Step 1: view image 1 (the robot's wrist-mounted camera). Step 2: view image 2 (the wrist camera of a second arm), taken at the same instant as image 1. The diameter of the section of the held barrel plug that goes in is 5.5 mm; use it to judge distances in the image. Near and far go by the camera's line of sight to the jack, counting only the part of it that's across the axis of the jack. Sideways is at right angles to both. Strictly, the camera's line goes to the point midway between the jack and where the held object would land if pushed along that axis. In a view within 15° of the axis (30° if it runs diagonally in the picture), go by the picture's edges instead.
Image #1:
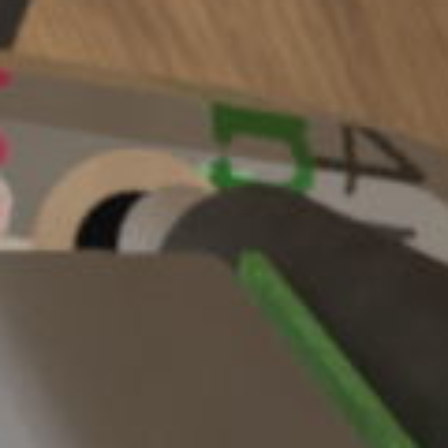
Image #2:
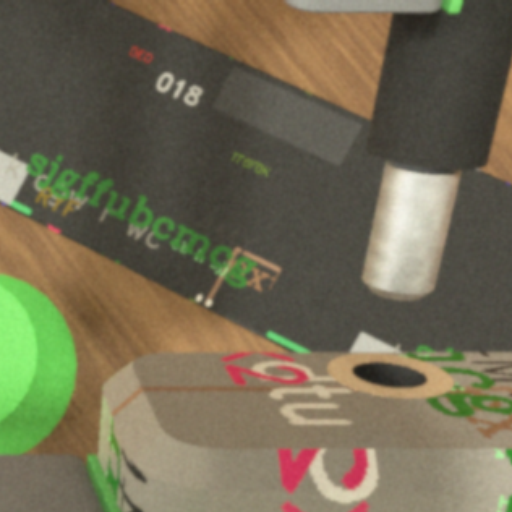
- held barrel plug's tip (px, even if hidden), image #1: (173, 240)
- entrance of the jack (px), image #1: (132, 249)
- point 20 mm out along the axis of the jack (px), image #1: (253, 328)
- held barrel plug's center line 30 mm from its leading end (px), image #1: (425, 391)
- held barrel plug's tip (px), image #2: (395, 292)
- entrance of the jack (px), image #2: (389, 375)
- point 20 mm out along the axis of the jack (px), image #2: (432, 126)
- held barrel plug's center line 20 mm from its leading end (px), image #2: (452, 33)
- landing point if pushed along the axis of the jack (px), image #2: (382, 368)
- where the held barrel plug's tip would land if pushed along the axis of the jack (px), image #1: (138, 218)
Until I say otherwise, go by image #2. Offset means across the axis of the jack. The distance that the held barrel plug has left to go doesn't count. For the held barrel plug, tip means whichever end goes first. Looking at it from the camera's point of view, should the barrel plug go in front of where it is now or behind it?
front
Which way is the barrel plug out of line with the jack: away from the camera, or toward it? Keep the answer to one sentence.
It is out of line away from the camera.
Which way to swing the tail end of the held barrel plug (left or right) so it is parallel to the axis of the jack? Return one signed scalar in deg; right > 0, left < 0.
-2
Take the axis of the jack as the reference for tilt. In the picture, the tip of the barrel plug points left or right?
left
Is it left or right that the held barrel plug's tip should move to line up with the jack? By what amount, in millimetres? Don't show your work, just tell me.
right, 0.6 mm
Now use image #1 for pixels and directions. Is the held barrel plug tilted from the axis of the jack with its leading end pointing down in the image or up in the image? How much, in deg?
up, 1°
